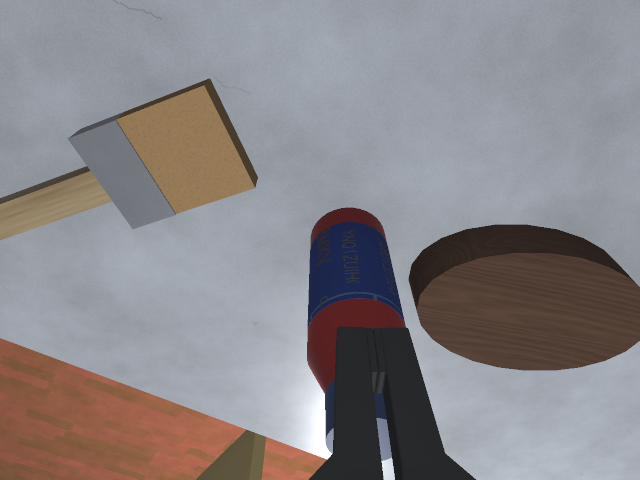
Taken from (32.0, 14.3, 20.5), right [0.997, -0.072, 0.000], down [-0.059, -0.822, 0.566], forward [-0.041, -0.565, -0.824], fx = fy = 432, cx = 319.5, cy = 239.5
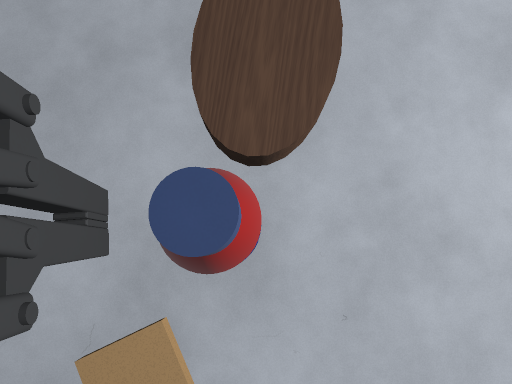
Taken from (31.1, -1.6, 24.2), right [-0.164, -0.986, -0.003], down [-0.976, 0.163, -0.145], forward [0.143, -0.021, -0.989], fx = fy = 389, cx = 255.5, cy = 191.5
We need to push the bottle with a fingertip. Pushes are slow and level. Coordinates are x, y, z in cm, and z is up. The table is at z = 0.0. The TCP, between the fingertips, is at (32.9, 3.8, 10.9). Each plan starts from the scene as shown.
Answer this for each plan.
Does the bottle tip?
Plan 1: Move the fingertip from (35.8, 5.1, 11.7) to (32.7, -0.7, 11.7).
Yes.
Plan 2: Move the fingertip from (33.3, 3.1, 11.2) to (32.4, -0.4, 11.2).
Yes.
